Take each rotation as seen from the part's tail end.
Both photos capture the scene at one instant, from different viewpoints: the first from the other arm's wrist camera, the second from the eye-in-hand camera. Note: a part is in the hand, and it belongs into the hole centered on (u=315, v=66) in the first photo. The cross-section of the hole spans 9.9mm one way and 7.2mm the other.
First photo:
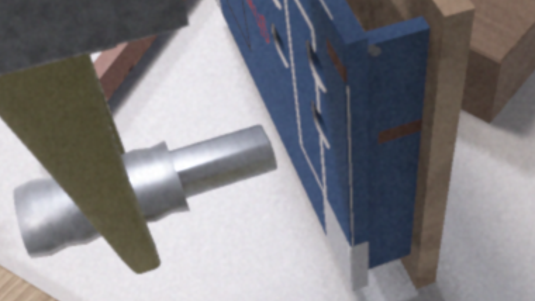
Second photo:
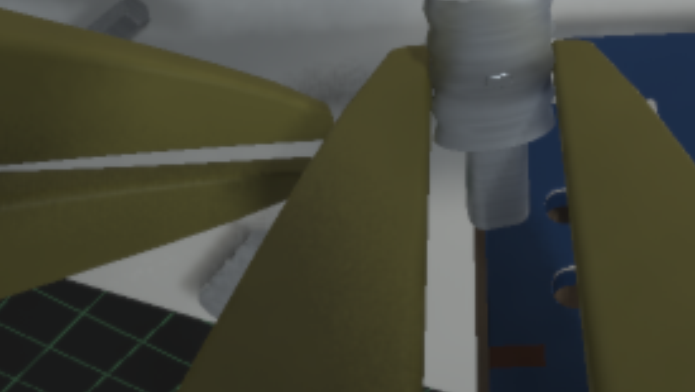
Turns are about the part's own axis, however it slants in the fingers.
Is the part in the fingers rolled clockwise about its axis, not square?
No
